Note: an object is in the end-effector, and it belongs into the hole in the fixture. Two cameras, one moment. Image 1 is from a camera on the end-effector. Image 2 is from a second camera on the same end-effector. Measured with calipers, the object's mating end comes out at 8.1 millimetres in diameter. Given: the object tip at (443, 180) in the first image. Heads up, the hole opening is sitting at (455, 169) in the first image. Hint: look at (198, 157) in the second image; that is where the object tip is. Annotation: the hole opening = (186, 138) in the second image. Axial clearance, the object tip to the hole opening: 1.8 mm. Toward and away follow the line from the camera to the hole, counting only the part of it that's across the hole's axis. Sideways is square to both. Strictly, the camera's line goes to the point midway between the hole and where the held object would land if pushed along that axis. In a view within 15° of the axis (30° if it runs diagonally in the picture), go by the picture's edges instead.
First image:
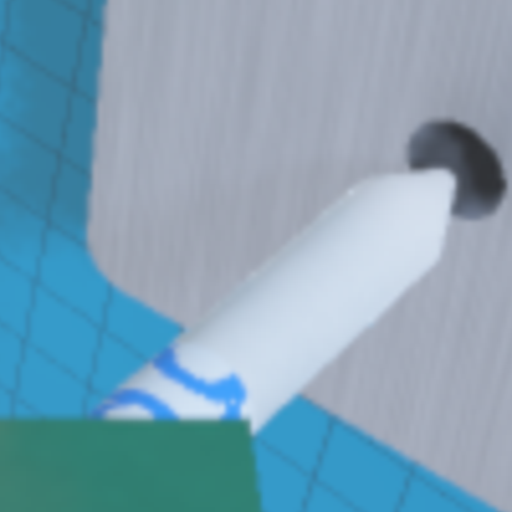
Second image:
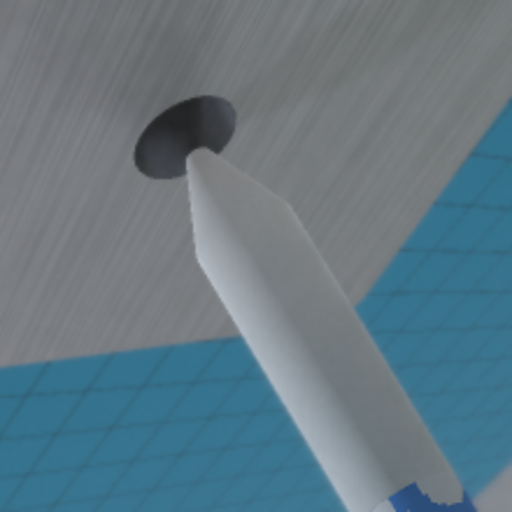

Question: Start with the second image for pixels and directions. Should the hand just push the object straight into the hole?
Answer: Yes. It's lined up and straight, so guide it straight in.

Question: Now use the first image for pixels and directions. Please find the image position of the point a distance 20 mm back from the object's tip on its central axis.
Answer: (299, 309)

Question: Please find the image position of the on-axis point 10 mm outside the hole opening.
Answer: (384, 231)

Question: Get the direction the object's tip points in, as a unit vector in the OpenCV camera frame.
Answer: [0.63, -0.43, 0.64]

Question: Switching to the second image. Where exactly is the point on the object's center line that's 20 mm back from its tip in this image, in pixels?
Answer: (329, 373)

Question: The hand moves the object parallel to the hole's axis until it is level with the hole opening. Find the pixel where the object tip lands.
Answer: (186, 138)

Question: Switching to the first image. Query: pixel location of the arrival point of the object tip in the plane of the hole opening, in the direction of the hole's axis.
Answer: (455, 169)
